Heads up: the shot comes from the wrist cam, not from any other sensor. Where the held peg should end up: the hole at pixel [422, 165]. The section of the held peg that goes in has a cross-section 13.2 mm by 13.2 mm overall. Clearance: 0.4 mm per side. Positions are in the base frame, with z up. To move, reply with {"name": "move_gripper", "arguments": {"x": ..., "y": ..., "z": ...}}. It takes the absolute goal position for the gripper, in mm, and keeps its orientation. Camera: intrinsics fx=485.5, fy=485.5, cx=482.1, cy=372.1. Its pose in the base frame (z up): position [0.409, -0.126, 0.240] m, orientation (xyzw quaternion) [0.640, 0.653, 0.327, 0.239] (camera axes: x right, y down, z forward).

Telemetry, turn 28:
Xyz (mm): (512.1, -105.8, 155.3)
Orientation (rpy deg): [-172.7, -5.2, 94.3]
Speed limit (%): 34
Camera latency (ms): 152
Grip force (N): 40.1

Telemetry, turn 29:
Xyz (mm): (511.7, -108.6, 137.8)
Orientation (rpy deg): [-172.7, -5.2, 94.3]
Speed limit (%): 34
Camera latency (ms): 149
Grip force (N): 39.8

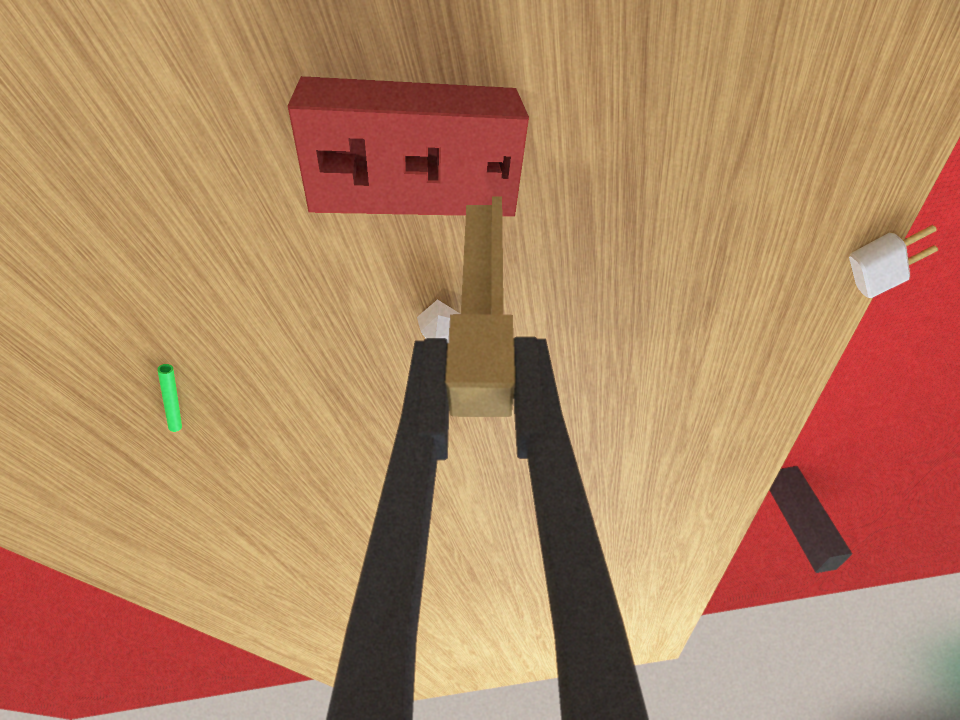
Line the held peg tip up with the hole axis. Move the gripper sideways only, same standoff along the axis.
{"name": "move_gripper", "arguments": {"x": 511.0, "y": -131.0, "z": 137.8}}
